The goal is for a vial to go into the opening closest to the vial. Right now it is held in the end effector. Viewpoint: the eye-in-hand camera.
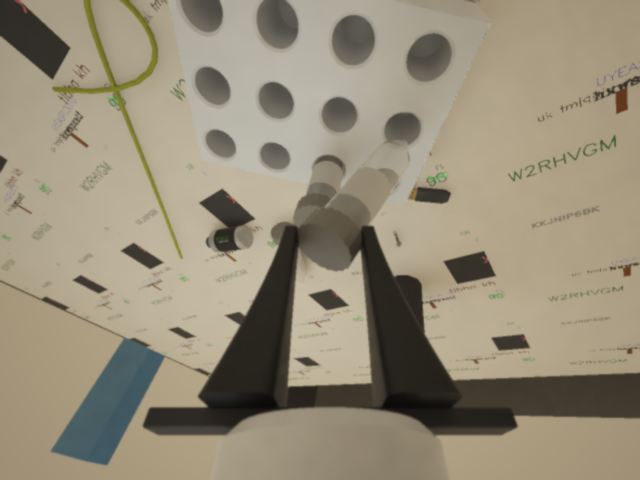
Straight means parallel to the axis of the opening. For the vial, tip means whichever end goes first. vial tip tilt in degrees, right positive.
20
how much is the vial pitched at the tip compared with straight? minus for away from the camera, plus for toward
-5°
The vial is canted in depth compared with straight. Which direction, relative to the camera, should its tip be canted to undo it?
Toward the camera
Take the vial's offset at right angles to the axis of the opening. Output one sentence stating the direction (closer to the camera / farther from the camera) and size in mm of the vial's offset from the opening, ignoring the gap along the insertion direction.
The vial is 5.2 mm farther from the camera.
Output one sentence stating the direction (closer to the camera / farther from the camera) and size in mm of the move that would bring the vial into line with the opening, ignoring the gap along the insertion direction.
Move it 5.2 mm closer to the camera.
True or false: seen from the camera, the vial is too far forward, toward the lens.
False
